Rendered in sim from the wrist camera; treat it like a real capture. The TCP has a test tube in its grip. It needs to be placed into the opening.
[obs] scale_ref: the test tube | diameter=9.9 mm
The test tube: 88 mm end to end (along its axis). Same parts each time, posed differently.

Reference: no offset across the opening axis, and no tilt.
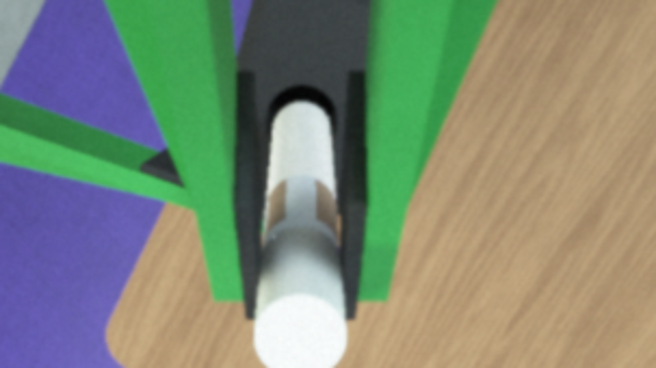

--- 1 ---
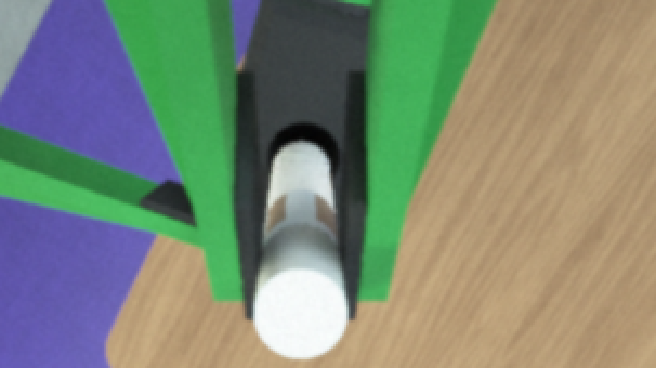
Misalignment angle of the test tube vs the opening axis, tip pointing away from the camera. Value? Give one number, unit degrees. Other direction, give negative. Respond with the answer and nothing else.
6
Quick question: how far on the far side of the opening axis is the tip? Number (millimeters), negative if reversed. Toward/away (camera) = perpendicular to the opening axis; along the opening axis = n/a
2
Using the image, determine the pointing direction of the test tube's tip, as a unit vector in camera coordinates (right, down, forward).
[0.00, -0.29, 0.96]

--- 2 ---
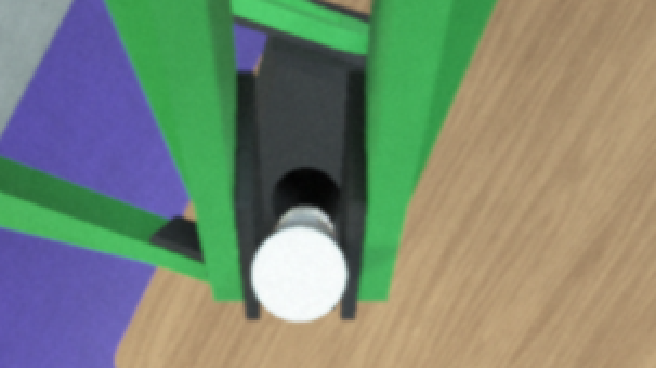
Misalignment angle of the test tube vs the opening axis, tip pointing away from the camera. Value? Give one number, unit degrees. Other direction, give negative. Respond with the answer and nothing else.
17
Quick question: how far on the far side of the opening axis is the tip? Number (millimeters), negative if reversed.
3
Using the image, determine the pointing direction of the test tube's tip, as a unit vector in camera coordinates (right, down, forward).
[0.01, -0.12, 0.99]

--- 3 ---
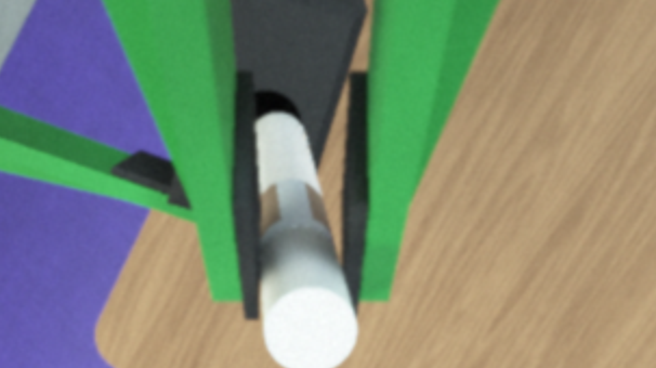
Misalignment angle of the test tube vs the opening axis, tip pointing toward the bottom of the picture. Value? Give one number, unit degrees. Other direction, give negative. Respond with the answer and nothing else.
2
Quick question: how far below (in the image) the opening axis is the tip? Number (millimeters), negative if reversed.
0
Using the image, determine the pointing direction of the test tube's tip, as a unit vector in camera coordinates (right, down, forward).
[-0.06, -0.37, 0.93]

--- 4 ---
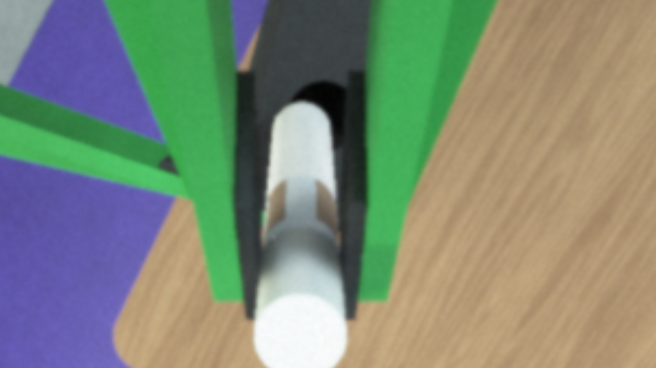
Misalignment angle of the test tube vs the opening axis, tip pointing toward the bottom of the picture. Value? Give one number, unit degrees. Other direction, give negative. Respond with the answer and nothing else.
0
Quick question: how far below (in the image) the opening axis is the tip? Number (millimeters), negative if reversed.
1
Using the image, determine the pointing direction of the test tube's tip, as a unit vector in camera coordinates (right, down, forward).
[0.00, -0.40, 0.92]
